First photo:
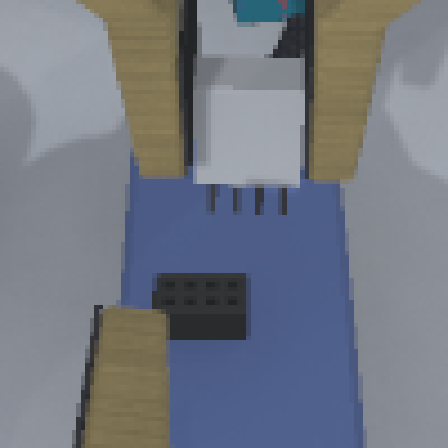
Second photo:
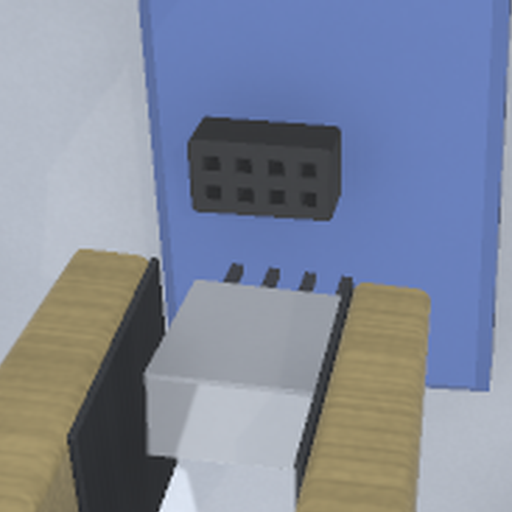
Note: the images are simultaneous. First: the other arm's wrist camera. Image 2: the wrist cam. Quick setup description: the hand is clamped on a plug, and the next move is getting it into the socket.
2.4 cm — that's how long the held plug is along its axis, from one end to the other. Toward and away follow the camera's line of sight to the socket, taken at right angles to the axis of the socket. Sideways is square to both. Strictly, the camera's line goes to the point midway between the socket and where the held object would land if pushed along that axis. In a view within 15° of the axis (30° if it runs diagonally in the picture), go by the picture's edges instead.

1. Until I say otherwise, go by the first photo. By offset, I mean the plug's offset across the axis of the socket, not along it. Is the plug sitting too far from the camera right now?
No
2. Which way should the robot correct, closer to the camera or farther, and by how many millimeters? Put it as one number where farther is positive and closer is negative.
+1.3 mm
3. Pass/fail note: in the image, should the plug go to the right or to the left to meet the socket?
To the left
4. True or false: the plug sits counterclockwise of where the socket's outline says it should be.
False.
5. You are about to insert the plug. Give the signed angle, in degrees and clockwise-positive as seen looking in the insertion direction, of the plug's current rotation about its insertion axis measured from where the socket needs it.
+3°
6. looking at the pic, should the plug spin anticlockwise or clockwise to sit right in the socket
anticlockwise
